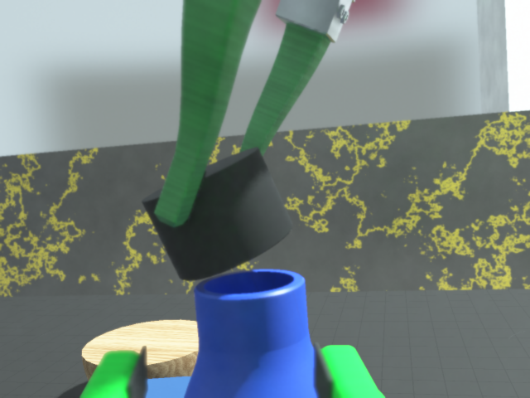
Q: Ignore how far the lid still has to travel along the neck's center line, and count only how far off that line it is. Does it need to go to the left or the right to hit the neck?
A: right
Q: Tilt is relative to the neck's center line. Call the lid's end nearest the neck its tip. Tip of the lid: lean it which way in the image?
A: Left
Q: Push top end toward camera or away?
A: away
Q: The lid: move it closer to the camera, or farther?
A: Closer
